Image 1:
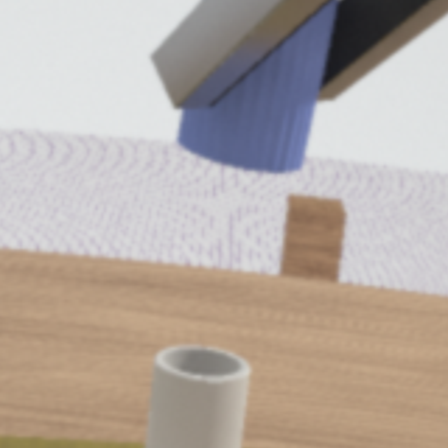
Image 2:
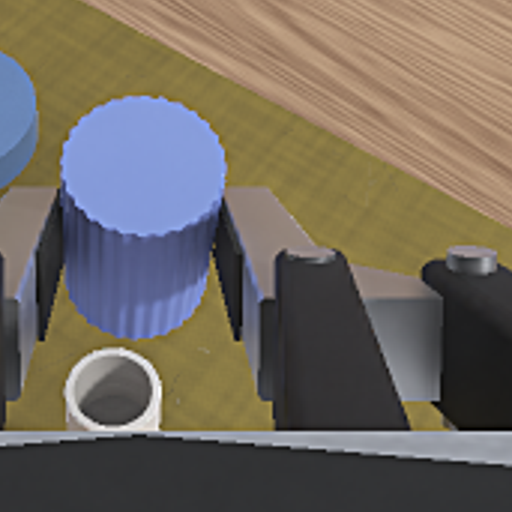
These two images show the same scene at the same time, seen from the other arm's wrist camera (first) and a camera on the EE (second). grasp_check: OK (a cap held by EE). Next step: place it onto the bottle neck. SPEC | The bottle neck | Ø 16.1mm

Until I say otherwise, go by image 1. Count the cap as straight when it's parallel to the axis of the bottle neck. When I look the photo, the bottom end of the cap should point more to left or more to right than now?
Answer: right

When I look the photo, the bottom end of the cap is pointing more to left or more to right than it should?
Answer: left

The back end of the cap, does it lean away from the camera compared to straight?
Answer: No

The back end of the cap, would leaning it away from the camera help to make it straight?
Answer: Yes

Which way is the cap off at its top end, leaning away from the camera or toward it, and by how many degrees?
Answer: Toward the camera, 4°

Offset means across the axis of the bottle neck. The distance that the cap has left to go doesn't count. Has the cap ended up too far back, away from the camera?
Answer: Yes

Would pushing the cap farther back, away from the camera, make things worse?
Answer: Yes

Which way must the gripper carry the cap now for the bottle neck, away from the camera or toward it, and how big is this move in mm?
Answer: Toward the camera, 1.8 mm.

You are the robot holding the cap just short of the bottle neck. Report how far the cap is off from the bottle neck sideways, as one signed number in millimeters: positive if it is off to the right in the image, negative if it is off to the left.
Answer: +2.7 mm

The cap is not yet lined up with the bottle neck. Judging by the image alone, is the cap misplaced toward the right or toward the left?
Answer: Toward the right
